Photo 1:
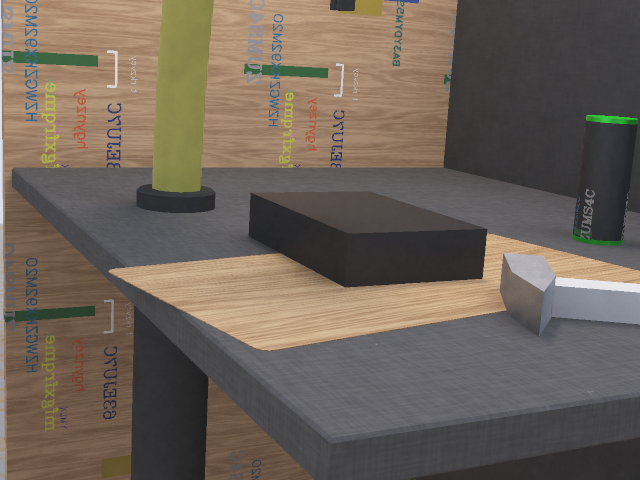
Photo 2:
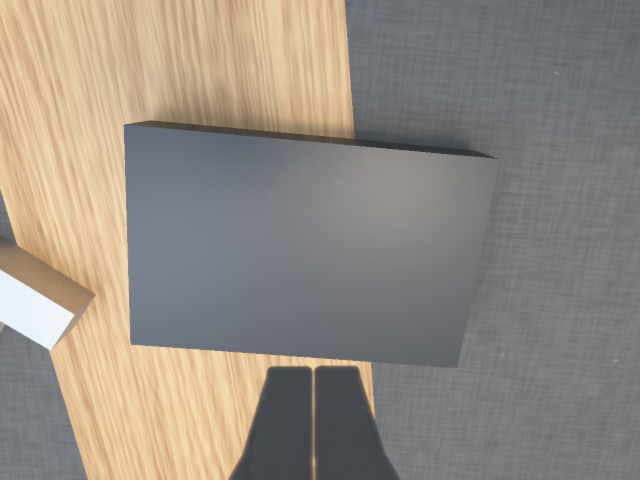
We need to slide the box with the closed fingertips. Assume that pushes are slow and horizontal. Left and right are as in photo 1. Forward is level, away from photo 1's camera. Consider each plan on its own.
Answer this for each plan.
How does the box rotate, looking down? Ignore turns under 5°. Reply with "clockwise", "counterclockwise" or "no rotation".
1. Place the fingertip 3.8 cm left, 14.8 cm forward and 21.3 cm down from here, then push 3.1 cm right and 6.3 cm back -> no rotation
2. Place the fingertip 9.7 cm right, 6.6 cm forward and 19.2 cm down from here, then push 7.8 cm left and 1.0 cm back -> counterclockwise
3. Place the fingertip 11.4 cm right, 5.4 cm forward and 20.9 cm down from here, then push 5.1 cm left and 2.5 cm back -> no rotation
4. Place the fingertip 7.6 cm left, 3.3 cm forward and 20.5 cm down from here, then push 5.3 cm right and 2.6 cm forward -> clockwise
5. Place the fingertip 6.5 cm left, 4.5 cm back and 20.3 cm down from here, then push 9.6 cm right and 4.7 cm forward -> counterclockwise
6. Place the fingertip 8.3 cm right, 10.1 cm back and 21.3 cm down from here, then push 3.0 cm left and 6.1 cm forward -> no rotation
